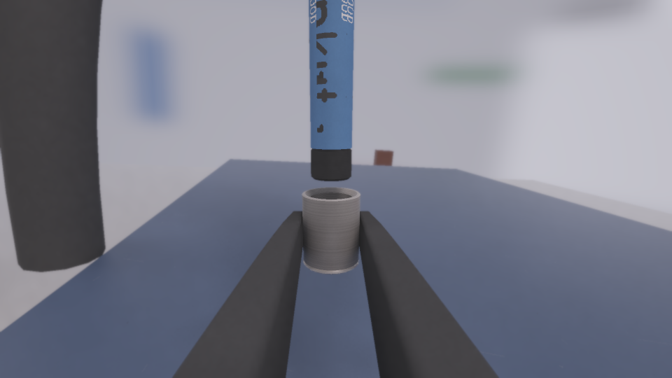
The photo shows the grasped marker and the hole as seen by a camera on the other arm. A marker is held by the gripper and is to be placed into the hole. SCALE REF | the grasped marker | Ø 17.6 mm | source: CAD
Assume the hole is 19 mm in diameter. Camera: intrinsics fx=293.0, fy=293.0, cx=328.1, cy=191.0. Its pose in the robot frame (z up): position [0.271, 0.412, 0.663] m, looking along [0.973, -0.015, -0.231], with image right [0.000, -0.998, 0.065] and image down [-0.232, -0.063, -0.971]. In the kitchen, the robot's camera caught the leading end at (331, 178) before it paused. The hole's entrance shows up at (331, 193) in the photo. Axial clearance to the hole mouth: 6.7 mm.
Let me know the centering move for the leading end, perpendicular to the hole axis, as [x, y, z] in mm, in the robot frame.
[0.0, 0.0, 0.0]
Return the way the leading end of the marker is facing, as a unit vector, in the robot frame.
[-0.01, -0.06, -1.00]
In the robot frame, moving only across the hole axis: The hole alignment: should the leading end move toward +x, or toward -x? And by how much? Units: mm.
0.0 mm
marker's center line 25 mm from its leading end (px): (331, 118)
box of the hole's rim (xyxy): [309, 188, 352, 198]
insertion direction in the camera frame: [0.00, 0.98, 0.22]
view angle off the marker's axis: 80 deg
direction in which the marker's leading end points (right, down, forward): [0.00, 0.98, 0.22]
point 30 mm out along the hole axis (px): (331, 122)
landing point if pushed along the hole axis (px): (331, 193)
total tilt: 0 deg
